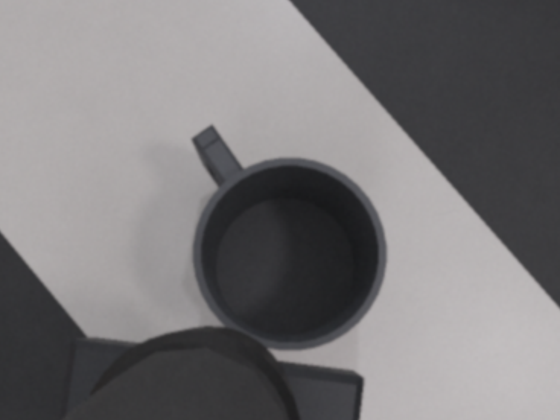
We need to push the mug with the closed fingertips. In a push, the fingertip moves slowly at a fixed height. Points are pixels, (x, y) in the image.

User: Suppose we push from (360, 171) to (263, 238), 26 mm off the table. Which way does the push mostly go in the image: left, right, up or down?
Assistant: left

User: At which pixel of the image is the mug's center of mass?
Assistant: (279, 252)

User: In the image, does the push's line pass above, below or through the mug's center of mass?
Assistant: Above it

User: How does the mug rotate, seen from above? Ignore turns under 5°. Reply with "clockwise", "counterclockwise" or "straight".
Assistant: counterclockwise
